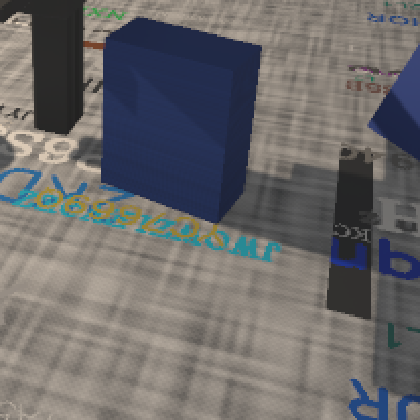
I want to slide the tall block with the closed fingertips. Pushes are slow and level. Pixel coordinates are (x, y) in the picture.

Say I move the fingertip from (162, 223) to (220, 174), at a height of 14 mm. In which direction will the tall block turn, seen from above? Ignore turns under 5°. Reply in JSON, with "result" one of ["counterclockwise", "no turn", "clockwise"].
{"result": "counterclockwise"}
